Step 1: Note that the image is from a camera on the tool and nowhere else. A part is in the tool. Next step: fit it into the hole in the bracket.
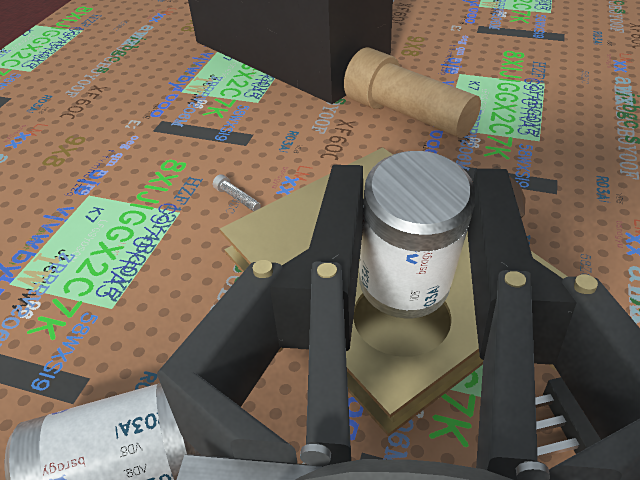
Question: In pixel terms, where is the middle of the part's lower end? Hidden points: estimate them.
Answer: [404, 281]
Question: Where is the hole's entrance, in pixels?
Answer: [401, 315]
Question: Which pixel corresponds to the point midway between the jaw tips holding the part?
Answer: [416, 197]
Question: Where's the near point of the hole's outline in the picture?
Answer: [398, 356]
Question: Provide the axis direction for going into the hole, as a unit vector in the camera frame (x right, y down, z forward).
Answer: [0.04, 0.71, 0.70]
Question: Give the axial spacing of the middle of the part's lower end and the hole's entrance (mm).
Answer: 13.3 mm
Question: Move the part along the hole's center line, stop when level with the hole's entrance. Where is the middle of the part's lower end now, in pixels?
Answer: [402, 305]
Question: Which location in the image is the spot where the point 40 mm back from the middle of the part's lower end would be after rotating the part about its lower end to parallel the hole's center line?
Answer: [411, 193]
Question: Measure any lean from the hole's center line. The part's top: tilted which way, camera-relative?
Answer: Toward the camera.
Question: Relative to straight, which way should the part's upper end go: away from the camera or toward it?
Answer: Its upper end should go away from the camera.
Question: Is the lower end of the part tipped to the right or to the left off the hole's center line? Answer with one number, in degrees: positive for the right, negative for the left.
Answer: -3
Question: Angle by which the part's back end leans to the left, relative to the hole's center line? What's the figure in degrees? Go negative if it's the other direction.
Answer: -3
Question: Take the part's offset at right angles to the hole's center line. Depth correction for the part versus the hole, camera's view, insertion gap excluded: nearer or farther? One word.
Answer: nearer
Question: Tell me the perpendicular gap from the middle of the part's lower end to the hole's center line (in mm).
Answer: 4.5 mm
